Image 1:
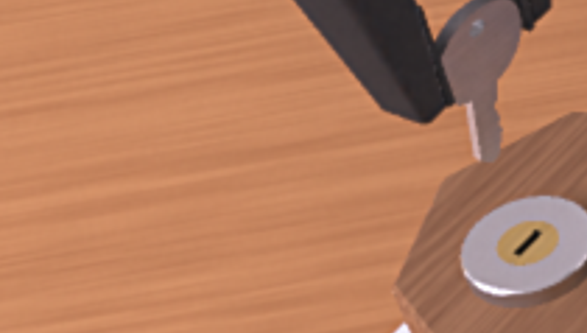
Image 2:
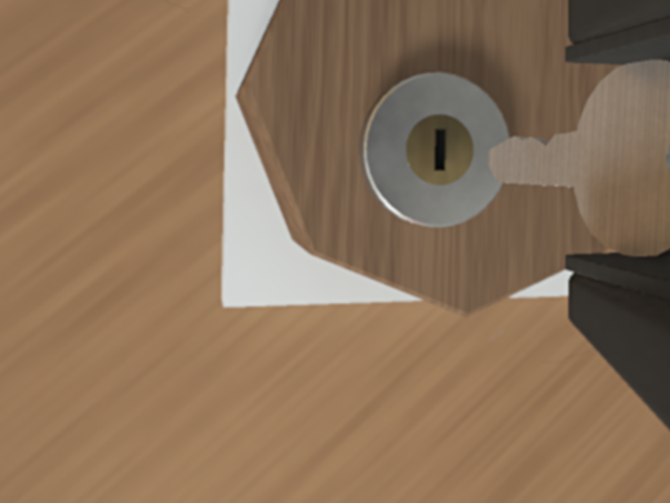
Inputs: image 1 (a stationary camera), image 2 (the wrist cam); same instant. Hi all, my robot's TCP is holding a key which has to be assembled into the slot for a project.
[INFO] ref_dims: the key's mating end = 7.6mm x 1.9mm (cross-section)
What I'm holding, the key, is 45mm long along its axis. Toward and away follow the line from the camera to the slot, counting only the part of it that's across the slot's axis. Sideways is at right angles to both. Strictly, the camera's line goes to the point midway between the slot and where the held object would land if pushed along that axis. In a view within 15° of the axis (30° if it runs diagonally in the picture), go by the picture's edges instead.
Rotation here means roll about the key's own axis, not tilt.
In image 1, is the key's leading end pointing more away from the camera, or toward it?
away

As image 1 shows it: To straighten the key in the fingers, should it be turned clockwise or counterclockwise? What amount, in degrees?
counterclockwise, 4.0°

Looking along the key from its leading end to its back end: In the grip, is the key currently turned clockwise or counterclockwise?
counterclockwise

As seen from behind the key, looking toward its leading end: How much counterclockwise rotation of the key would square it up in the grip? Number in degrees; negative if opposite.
4.0
